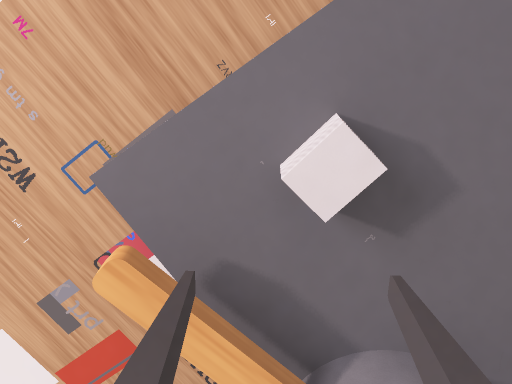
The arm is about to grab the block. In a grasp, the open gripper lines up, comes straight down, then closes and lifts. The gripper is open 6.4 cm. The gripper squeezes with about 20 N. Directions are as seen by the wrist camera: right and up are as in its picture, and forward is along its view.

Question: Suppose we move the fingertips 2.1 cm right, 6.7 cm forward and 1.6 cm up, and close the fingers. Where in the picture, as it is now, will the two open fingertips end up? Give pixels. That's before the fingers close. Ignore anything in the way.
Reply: (258, 220) and (393, 223)

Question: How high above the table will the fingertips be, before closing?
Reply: 2.2 cm

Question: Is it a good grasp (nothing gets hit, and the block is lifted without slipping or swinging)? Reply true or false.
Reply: false

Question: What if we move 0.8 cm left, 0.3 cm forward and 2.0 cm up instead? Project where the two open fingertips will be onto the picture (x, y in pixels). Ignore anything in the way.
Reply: (172, 219) and (363, 222)

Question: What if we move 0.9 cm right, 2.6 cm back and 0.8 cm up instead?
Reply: (216, 270) and (448, 275)

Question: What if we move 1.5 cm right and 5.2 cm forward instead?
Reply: (243, 258) and (389, 262)
